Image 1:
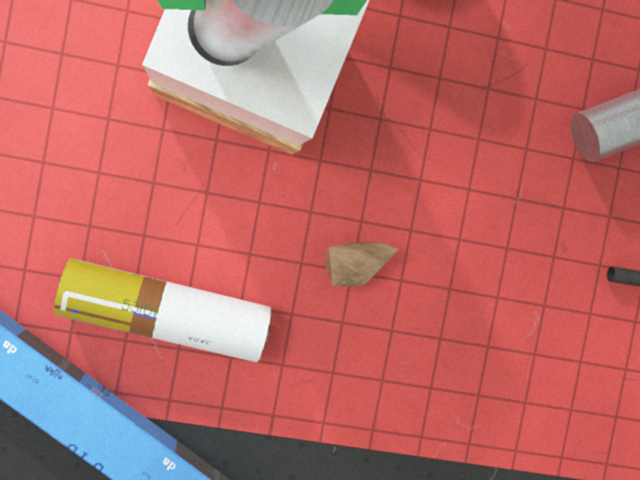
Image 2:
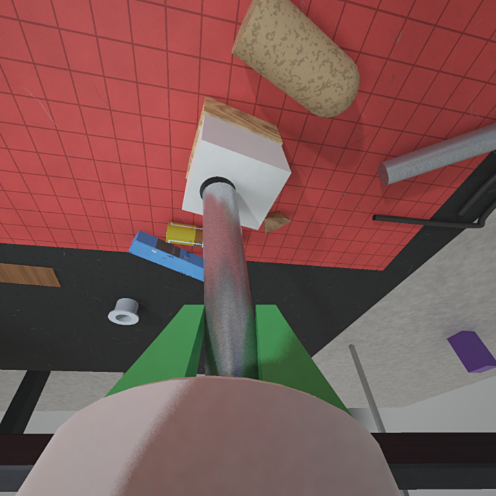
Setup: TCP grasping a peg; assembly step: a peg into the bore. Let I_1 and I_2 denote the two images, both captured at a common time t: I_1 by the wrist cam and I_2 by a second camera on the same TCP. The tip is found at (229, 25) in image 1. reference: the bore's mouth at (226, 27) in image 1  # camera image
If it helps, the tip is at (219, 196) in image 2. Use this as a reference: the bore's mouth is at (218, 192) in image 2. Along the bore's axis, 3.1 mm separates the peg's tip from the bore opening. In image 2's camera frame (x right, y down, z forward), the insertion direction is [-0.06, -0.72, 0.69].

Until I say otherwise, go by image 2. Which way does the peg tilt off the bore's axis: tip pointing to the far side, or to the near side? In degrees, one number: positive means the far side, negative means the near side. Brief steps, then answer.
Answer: Tip at (219, 196)
50 mm back along its center line: (226, 280)
If it were straight, that would be at (218, 272)
The difference has a component of 8.2 px to the far side
At about 1.59 px/mm, that's 8.2 / 1.59 = 5.2 mm
Its rear end leans asin(5.2 / 50) = 6° that way, so its tip points to the near side
So: -6
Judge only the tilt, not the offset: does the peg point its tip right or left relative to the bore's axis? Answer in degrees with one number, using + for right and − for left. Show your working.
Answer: Tip at (219, 196)
50 mm back along its center line: (226, 280)
If it were straight, that would be at (218, 272)
The difference has a component of 8.0 px right
At about 2.6 px/mm, that's 8.0 / 2.6 = 3.1 mm
Its rear end leans asin(3.1 / 50) = 4° that way, so its tip points left
So: -4
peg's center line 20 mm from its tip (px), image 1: (236, 16)
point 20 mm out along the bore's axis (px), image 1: (227, 9)
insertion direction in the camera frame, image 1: [-0.14, -0.06, 0.99]
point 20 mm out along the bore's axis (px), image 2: (217, 217)
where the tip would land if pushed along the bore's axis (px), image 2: (219, 192)
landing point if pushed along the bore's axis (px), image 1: (229, 27)
